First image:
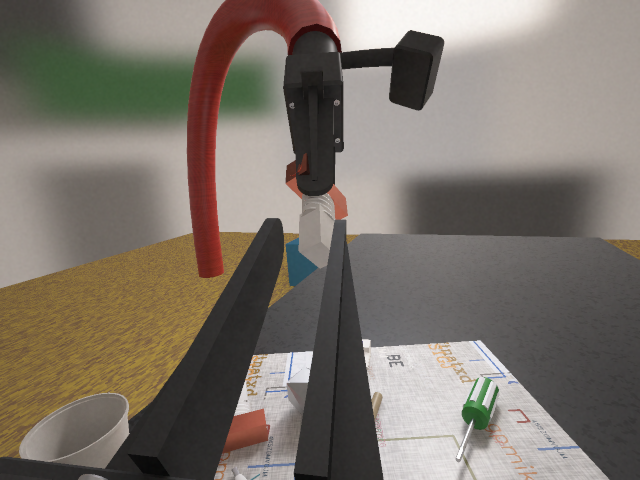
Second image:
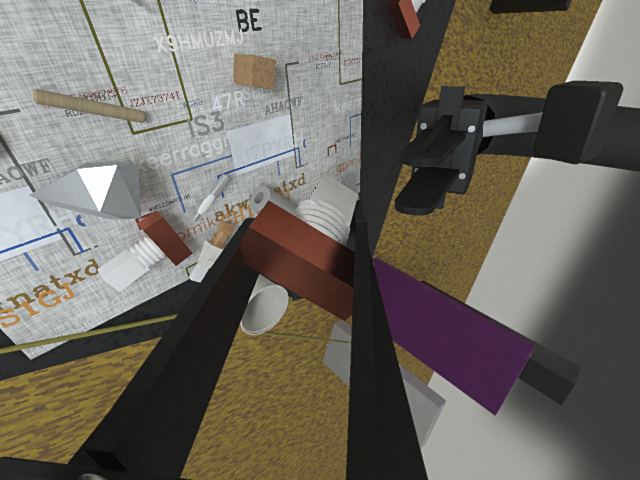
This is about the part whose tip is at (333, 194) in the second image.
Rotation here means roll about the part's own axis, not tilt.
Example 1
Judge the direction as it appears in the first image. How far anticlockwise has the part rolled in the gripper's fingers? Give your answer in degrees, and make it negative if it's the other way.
32
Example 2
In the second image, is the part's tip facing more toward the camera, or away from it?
Away
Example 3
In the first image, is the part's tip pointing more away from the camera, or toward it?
Toward
